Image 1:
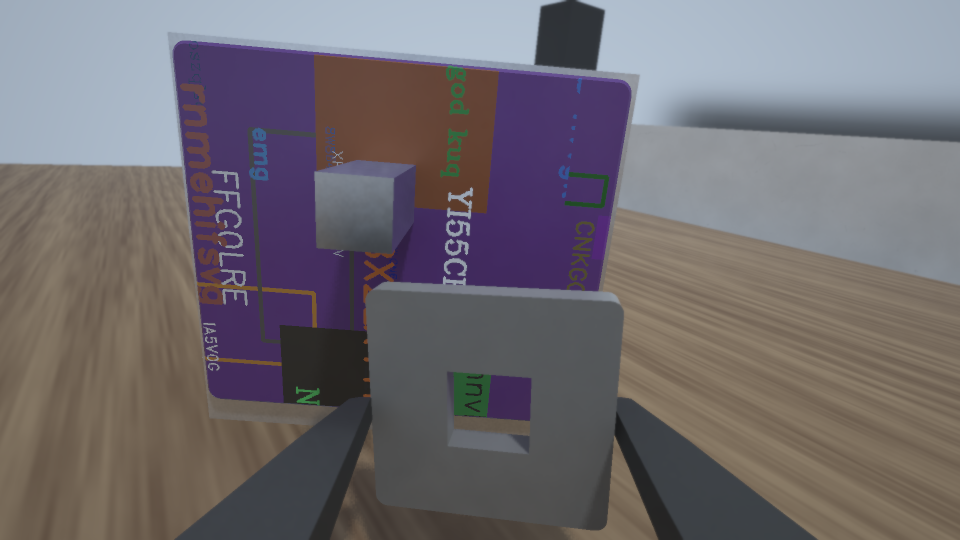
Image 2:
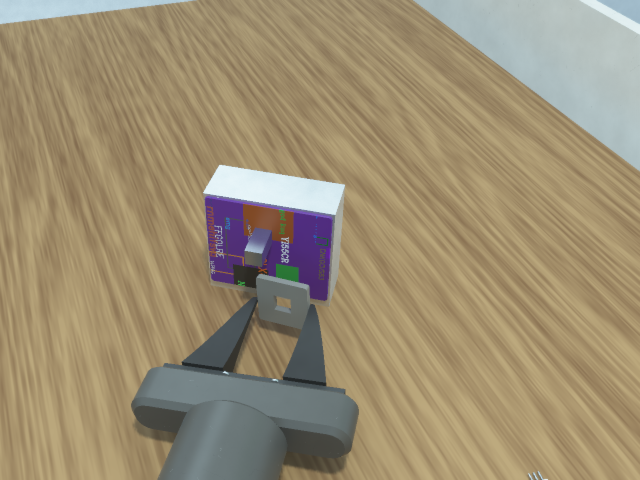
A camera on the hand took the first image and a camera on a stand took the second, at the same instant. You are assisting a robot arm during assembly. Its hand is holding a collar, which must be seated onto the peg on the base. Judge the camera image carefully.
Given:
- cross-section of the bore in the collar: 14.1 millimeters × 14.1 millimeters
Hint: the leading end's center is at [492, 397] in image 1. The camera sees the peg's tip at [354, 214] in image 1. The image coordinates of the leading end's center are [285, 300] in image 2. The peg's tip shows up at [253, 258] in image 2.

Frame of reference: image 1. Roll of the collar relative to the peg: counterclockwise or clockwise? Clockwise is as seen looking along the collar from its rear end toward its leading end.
counterclockwise

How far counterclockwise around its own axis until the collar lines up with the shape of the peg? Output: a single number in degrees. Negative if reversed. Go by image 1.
-5

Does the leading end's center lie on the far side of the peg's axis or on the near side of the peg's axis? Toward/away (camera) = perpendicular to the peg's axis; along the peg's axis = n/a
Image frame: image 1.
far side

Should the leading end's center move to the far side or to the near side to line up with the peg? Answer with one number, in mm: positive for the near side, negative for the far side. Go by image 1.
+23

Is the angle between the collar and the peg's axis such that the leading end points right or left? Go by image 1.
right

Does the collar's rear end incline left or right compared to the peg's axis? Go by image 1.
left
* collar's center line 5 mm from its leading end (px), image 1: [488, 412]
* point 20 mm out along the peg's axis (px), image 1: [314, 241]
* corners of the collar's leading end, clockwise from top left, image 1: [376, 280], [620, 292], [603, 509], [386, 484]
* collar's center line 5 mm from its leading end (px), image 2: [282, 304]
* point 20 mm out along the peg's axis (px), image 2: [245, 276]
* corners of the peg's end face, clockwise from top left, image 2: [244, 250], [261, 253], [262, 267], [244, 264]
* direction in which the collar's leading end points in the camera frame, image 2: [0.36, -0.54, 0.76]
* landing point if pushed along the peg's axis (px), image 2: [287, 293]
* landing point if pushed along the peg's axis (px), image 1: [491, 376]
